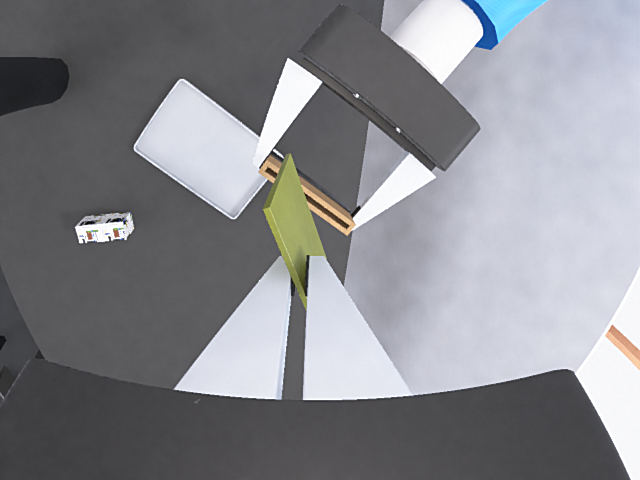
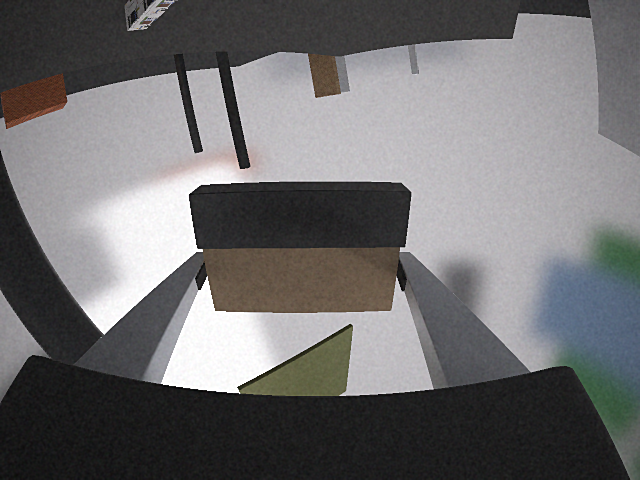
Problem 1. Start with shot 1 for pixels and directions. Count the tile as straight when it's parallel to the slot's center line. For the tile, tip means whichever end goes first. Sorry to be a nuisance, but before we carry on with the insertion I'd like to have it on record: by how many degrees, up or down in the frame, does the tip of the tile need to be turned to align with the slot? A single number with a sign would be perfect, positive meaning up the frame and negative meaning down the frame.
-7.5°
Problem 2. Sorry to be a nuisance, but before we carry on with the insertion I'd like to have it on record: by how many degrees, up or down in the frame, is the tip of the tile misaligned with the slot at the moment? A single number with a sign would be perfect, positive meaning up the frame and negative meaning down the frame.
+7.5°
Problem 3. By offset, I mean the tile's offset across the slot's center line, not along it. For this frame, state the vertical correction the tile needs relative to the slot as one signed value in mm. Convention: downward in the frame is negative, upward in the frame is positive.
-1.8 mm
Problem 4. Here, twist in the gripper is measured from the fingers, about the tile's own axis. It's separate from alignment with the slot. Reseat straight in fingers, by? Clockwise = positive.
+16.8°
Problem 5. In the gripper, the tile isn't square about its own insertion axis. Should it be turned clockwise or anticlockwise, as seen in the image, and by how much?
clockwise, 16.8°
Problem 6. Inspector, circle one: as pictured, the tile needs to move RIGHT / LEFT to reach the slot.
Right
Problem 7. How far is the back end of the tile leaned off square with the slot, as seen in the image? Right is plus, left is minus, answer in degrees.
-5.2°
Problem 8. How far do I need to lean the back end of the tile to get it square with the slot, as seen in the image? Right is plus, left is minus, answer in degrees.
5.2°
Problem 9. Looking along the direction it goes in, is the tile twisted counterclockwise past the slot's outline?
No.
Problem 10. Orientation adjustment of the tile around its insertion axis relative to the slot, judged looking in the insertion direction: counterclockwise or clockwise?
counterclockwise
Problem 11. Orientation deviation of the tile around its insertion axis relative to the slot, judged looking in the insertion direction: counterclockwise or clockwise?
clockwise
